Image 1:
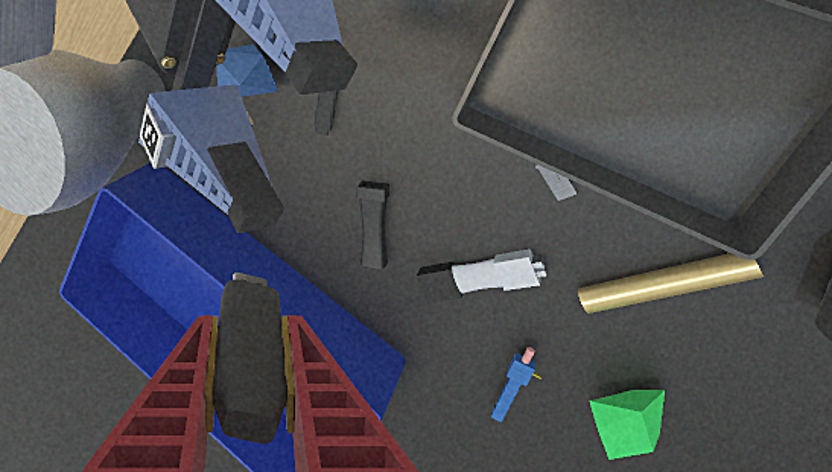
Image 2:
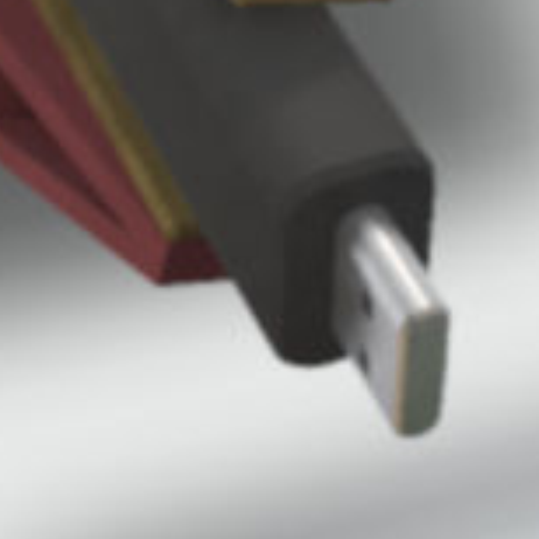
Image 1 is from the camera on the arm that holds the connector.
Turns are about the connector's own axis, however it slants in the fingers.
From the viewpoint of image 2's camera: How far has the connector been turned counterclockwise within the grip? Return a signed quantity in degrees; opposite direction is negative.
15.1
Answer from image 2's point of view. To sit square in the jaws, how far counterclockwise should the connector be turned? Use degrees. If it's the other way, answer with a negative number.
-15.1
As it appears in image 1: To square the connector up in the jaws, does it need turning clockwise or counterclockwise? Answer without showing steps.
counterclockwise
